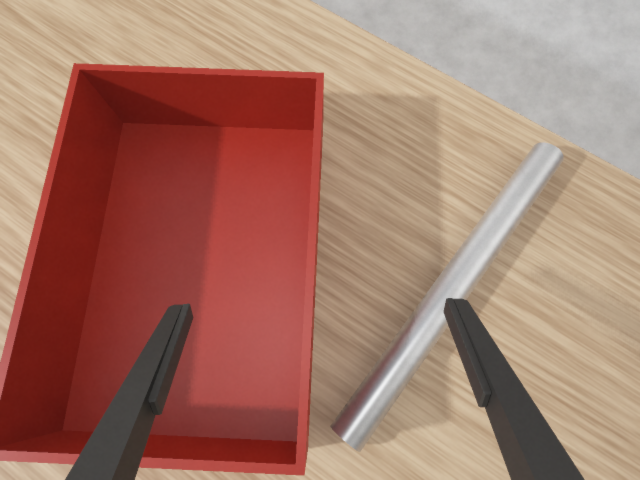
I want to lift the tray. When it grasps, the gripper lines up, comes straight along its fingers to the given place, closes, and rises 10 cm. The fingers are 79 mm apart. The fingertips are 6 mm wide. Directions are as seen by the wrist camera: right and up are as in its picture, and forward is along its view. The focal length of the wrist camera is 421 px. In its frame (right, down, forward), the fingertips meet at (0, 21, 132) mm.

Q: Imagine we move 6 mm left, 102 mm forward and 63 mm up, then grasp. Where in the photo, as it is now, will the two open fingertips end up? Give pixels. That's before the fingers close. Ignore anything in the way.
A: (236, 165) and (378, 162)

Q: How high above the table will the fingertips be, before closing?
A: 42 mm

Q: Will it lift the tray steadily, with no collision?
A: Yes.

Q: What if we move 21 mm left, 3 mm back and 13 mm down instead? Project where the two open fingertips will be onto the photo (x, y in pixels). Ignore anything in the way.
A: (118, 354) and (377, 348)

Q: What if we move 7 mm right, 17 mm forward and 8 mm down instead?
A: (226, 324) and (448, 319)
